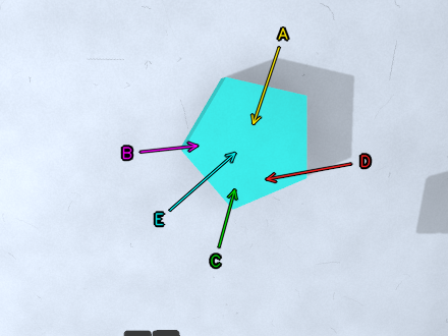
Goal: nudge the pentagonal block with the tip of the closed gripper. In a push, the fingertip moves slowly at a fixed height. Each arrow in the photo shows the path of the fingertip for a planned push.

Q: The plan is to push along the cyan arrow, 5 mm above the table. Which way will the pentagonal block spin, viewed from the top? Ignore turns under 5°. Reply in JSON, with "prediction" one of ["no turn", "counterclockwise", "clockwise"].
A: {"prediction": "no turn"}
